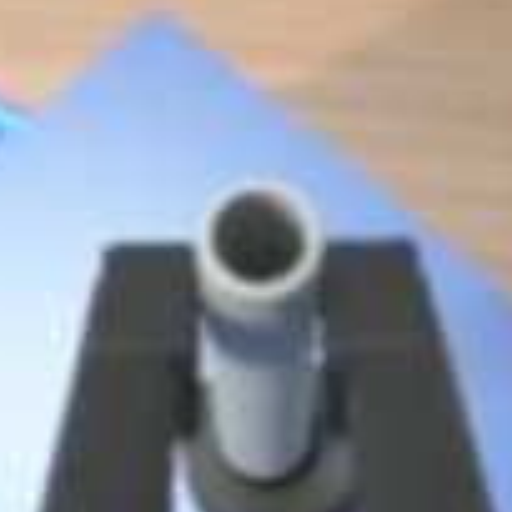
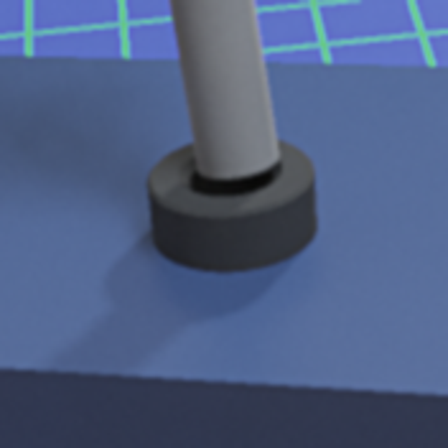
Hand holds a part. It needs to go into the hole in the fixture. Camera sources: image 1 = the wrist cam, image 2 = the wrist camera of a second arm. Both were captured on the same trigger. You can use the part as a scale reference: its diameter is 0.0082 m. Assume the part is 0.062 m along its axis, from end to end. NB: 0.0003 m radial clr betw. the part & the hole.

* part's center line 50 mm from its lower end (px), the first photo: (260, 285)
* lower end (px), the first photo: (263, 432)
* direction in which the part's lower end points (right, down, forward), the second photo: [0.17, 0.83, 0.54]

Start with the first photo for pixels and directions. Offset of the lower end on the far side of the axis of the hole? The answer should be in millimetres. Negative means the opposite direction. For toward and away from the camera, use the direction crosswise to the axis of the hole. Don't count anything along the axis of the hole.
0.1
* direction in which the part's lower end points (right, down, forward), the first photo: [0.03, 0.33, 0.94]
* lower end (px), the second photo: (238, 162)
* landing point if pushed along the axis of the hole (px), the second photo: (239, 169)
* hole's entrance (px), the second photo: (230, 172)
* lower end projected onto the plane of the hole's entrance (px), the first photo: (263, 435)
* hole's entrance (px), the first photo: (273, 436)

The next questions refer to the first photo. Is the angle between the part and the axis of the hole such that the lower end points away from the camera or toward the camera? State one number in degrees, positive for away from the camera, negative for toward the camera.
9

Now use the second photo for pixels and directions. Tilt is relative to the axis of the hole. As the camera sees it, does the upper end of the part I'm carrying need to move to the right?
Yes
